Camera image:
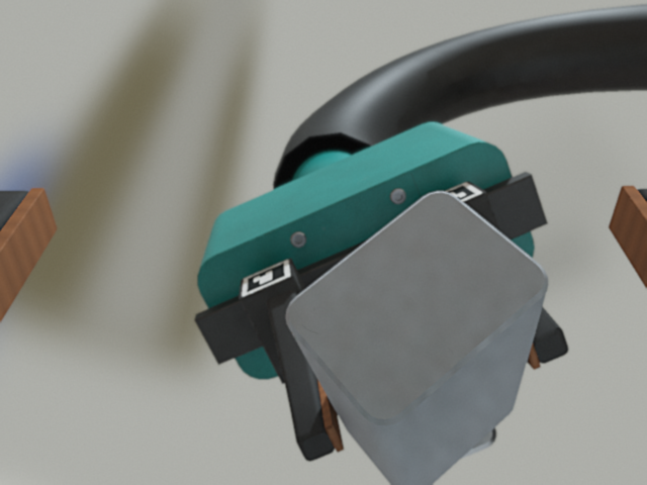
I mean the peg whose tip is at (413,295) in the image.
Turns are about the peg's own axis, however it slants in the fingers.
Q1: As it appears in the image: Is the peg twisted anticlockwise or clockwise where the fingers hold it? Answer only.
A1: Anticlockwise
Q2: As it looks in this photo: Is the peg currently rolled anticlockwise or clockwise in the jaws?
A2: Anticlockwise
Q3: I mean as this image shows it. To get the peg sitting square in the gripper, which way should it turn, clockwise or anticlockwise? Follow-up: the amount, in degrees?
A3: Clockwise, 19 degrees
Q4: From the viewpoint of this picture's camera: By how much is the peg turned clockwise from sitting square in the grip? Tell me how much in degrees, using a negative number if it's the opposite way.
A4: -19
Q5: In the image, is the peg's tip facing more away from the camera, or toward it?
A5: Toward
